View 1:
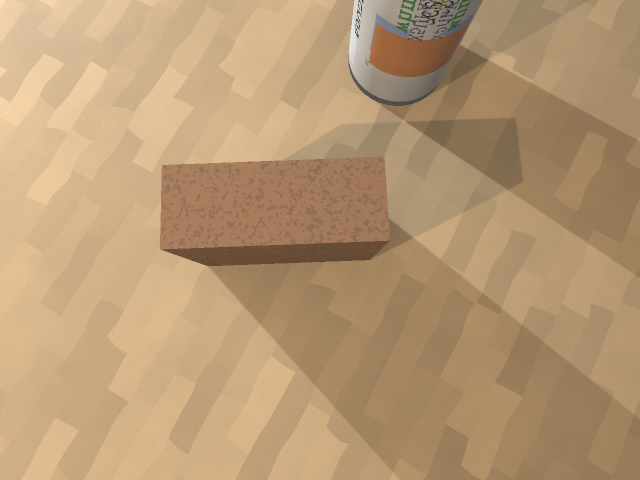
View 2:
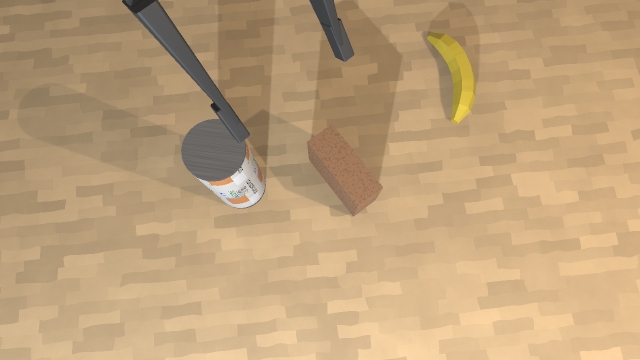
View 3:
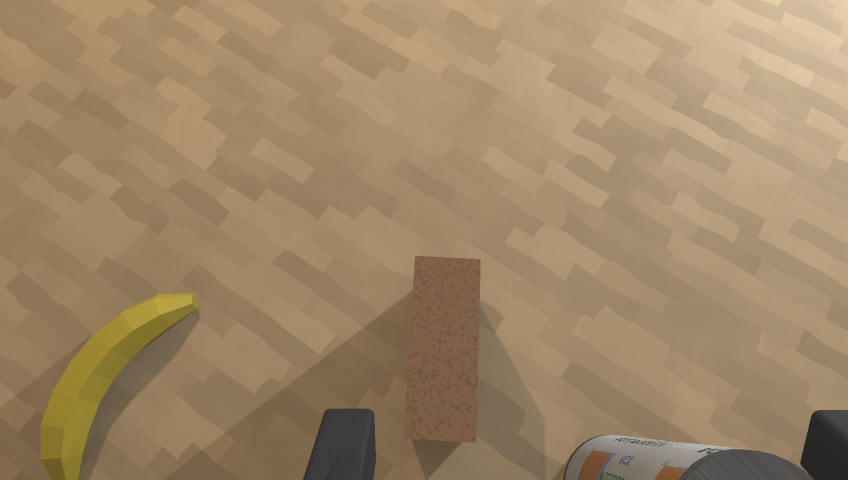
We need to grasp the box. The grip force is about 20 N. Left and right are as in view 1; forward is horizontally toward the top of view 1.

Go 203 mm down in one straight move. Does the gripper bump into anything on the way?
Yes.
